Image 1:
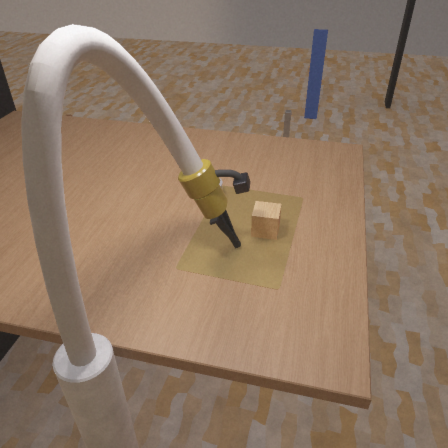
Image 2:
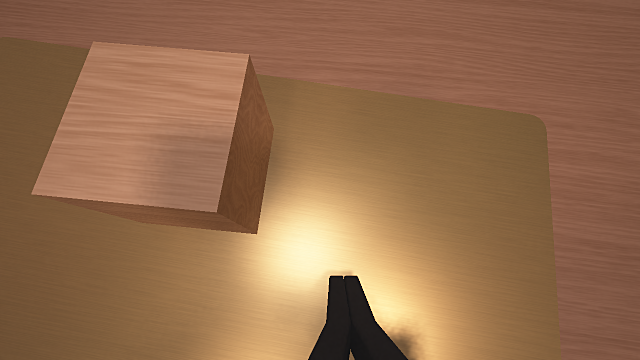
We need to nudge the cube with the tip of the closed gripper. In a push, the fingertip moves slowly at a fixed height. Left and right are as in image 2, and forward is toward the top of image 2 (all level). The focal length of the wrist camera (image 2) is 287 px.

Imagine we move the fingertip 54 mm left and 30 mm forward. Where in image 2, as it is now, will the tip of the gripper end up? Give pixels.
[224, 219]

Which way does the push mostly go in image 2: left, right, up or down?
left

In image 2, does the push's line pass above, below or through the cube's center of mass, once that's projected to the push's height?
Below it

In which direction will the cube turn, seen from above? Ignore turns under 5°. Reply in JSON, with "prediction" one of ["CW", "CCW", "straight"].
{"prediction": "CW"}
